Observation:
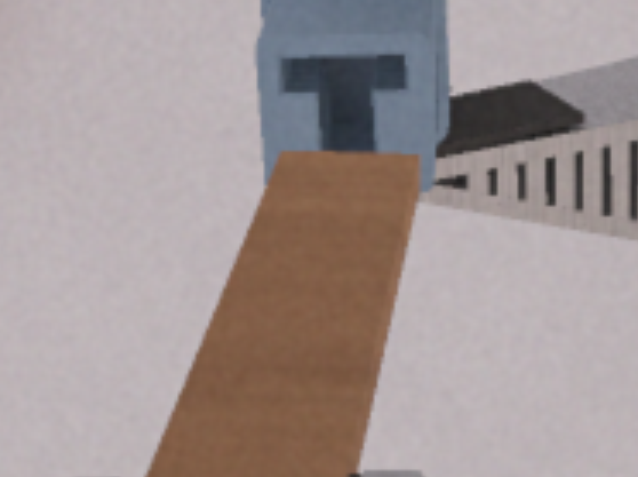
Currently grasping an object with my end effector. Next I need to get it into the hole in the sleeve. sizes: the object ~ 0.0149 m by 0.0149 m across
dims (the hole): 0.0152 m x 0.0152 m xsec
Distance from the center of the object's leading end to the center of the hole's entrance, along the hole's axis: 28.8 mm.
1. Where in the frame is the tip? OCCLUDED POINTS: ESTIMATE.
(351, 215)

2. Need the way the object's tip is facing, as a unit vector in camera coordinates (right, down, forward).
[0.07, -0.34, 0.94]

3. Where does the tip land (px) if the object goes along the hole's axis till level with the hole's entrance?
(367, 116)

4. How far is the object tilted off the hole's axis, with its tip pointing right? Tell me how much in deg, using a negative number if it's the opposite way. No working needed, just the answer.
3.4

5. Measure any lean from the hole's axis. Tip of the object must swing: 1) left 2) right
1

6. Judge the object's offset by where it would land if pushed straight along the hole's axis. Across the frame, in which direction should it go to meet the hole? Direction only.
left

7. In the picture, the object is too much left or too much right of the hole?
Too much right

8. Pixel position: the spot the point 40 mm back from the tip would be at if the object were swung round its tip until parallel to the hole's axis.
(321, 408)

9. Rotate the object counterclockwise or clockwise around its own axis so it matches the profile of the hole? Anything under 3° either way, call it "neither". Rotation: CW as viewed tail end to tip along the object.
neither

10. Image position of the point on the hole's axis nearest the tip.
(327, 214)

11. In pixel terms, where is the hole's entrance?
(345, 116)

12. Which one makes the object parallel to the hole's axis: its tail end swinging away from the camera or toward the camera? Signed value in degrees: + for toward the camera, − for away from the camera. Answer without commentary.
0.7

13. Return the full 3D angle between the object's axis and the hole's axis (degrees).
3.5°
